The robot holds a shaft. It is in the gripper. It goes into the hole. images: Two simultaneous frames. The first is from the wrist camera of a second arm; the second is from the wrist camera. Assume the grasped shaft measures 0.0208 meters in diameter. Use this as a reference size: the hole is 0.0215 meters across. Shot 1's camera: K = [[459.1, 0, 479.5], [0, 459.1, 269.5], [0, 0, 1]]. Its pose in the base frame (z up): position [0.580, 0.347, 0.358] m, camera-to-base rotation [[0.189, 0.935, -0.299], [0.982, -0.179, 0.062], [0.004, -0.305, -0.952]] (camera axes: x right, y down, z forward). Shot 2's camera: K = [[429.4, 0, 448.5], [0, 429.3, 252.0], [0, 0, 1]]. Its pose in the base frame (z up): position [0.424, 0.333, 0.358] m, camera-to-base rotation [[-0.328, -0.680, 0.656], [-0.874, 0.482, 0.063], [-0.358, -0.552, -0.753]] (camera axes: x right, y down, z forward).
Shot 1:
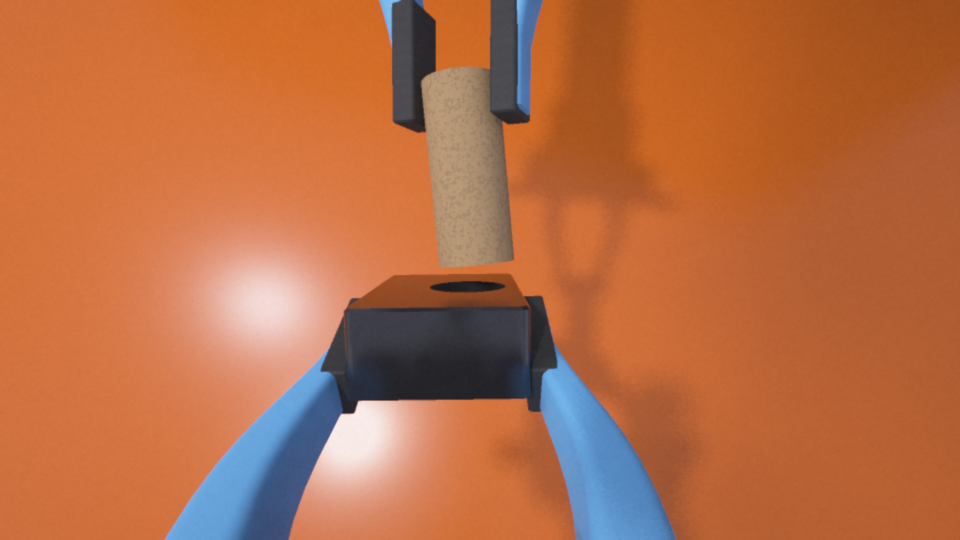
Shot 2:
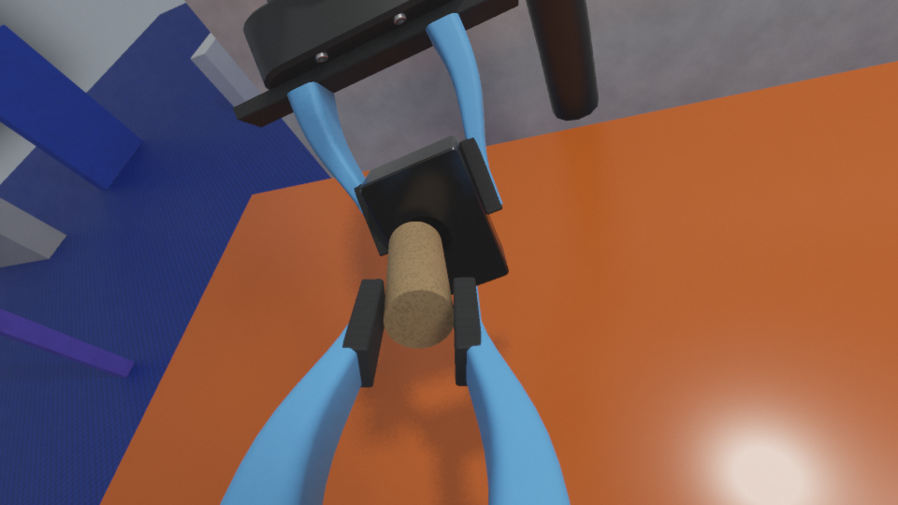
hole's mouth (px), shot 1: [467, 286]
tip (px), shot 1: [476, 262]
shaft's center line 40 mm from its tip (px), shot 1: [463, 114]
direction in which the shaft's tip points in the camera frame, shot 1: [0.09, 0.99, 0.08]
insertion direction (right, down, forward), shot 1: [0.01, 0.99, 0.12]
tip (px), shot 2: [415, 245]
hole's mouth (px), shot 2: [425, 240]
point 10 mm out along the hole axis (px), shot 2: [423, 251]
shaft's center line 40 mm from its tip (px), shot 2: [418, 303]
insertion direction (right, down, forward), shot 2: [-0.01, -0.46, 0.89]
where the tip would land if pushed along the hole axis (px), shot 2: [416, 238]
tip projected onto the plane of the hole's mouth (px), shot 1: [477, 287]
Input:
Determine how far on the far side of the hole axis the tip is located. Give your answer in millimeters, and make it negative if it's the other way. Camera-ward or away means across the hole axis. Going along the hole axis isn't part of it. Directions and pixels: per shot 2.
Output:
-0.6
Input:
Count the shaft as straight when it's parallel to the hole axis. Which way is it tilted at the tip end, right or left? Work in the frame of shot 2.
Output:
left
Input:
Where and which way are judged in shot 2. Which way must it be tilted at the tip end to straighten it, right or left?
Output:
right
